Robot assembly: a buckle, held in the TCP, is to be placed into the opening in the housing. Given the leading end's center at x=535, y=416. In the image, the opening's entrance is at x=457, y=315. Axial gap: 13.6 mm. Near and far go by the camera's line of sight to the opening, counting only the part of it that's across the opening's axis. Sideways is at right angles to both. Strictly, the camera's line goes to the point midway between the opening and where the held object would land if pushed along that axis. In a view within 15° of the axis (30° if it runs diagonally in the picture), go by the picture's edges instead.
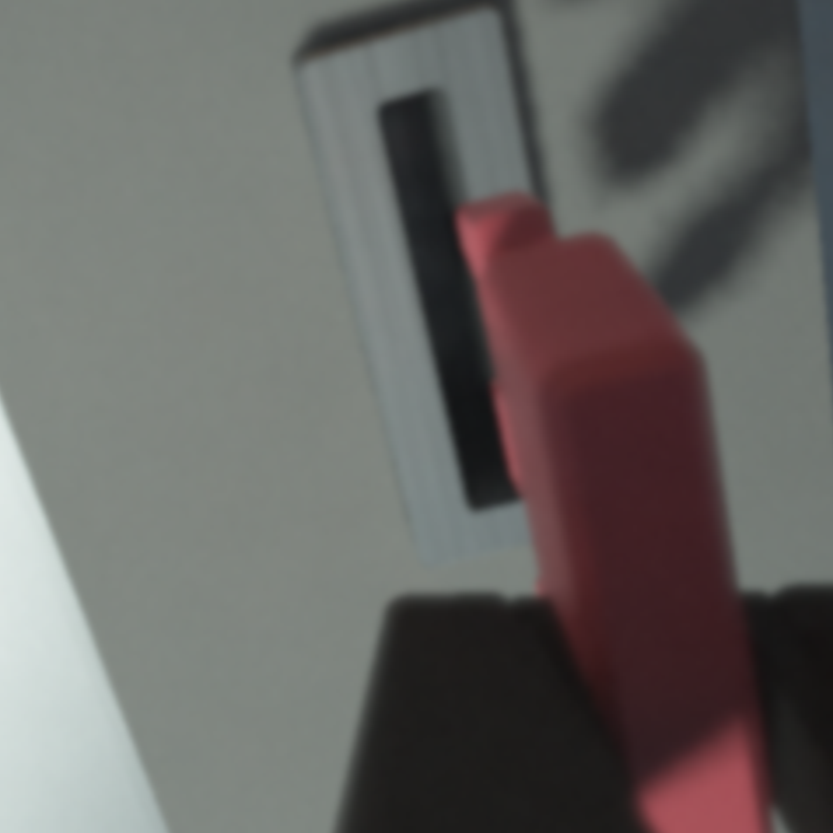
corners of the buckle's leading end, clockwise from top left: x=455, y=205, x=526, y=187, x=605, y=604, x=542, y=618
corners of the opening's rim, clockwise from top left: x=373, y=103, x=445, y=82, x=530, y=499, x=467, y=515
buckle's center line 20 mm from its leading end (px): x=615, y=581
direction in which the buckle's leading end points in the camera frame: [0.05, -0.41, 0.91]
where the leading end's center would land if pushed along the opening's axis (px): x=486, y=321
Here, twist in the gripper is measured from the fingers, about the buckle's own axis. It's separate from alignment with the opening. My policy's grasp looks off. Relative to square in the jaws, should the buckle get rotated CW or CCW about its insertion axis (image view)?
CW
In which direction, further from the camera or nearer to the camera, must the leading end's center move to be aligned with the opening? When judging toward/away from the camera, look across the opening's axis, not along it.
nearer
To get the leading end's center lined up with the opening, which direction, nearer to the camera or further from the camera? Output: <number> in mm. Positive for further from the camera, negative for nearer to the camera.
-1.6
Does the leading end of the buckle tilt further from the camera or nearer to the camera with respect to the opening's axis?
further
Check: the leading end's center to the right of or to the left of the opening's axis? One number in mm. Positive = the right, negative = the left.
1.7
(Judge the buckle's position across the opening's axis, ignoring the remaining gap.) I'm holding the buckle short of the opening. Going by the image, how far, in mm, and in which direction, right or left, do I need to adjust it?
1.7 mm, left
